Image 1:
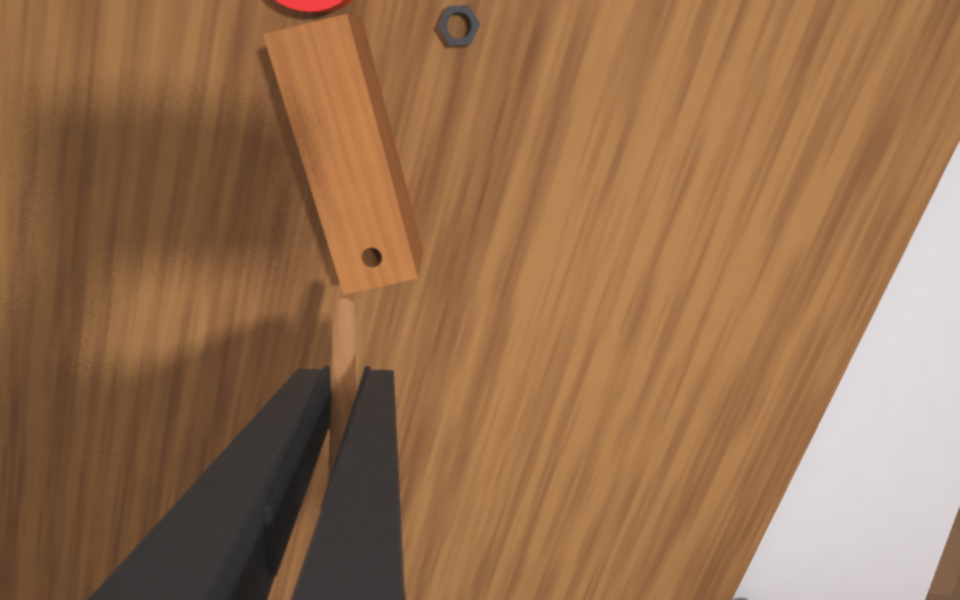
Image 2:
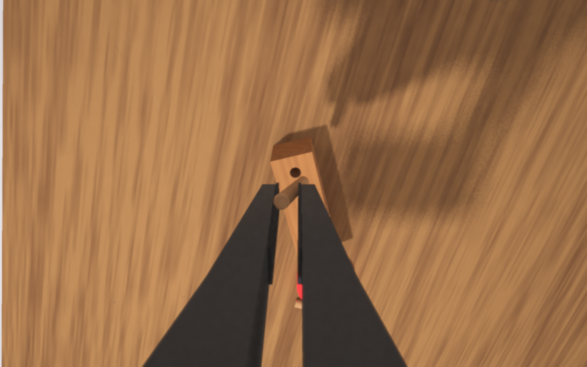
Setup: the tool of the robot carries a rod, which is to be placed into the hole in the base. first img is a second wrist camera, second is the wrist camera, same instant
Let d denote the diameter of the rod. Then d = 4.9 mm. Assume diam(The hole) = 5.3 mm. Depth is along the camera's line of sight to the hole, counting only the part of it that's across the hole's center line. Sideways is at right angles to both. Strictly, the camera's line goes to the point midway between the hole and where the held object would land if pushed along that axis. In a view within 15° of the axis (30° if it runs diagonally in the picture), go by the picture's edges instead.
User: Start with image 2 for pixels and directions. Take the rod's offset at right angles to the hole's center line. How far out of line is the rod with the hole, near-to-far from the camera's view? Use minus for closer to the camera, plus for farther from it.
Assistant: -5 mm

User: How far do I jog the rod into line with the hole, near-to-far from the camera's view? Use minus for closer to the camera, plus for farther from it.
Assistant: +5 mm

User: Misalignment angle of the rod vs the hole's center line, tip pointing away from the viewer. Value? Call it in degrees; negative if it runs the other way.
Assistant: 15

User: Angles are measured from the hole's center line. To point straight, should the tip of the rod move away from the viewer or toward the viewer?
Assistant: toward

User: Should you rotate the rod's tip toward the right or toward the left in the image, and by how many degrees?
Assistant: Toward the left, 8°

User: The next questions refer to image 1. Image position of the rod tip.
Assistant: (344, 306)

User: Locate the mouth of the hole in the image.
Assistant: (371, 257)

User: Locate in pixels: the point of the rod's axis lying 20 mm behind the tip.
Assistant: (343, 362)

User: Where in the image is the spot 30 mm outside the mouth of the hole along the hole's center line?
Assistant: (355, 296)

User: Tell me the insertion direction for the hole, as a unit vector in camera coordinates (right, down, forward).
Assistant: [-0.02, -0.34, 0.94]

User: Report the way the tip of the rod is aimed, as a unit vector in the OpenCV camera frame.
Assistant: [-0.15, -0.57, 0.81]

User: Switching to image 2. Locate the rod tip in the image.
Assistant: (303, 181)

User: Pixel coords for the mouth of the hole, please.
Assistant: (295, 172)

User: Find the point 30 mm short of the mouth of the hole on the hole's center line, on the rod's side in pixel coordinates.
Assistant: (294, 198)

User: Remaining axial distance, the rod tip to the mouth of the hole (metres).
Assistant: 0.024 m

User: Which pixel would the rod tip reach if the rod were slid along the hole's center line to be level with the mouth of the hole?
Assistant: (302, 163)

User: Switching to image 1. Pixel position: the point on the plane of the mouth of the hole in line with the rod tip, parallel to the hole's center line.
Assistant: (358, 274)

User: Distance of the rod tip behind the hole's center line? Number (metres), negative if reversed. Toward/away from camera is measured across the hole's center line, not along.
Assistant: 0.006

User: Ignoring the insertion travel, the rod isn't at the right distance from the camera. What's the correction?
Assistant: Bring it closer to the camera.
